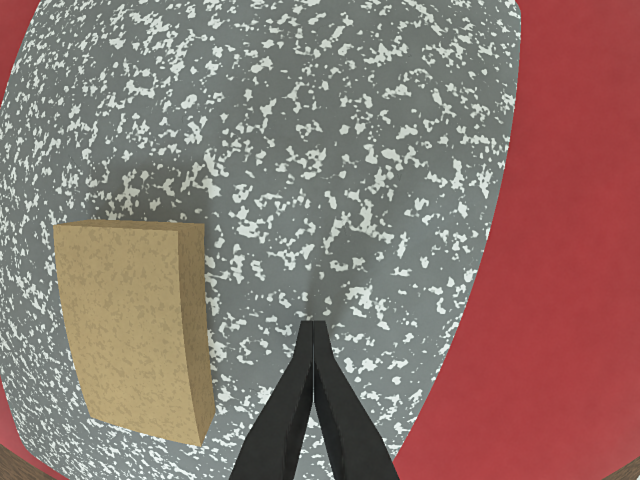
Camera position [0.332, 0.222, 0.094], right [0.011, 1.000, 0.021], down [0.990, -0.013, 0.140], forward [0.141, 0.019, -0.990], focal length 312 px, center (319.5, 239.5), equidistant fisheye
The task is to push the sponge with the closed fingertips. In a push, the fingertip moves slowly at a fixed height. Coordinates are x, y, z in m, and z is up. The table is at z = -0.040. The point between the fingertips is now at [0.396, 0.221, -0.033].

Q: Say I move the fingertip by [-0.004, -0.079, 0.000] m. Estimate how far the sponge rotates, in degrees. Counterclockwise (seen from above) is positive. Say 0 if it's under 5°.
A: 0

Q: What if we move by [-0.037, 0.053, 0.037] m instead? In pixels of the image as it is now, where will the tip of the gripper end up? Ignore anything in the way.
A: [475, 280]

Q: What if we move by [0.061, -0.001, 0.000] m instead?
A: [314, 439]
